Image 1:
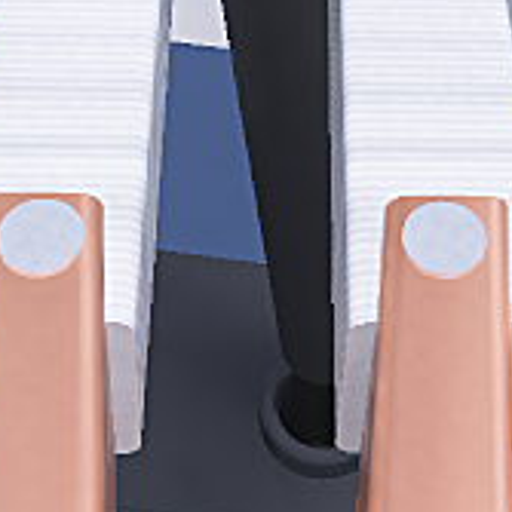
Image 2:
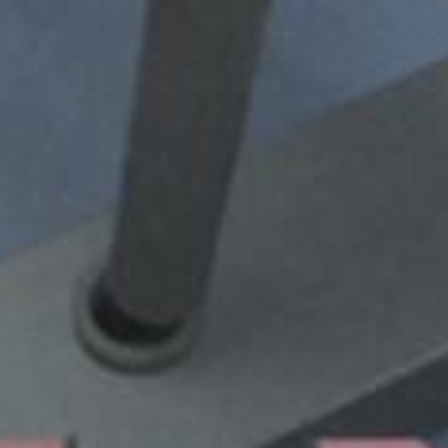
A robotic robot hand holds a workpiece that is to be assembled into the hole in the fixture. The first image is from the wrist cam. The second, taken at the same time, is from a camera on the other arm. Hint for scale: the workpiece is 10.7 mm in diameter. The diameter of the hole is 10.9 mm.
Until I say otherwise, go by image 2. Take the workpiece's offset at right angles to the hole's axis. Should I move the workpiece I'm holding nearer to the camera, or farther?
I should move it farther.
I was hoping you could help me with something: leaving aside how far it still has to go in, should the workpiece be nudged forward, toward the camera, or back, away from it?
back
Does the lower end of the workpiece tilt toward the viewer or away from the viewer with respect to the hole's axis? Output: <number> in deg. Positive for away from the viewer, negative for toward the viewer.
-5
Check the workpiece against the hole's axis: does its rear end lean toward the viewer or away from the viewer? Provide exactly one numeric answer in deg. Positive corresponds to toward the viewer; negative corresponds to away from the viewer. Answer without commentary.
-5
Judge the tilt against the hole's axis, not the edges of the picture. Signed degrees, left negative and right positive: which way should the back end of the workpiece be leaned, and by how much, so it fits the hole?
-4°
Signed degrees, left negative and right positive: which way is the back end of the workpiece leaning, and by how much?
+4°
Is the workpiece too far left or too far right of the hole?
right
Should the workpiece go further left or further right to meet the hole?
left
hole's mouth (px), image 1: [324, 401]
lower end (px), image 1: [327, 340]
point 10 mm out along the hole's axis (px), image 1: [328, 357]
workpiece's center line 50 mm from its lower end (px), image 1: [292, 76]
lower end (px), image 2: [156, 281]
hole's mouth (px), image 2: [138, 301]
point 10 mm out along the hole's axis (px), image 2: [140, 257]
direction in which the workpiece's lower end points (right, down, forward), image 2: [-0.12, 0.56, 0.82]
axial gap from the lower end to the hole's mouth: 8.9 mm
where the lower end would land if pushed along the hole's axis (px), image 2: [154, 319]
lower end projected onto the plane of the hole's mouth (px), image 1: [323, 379]
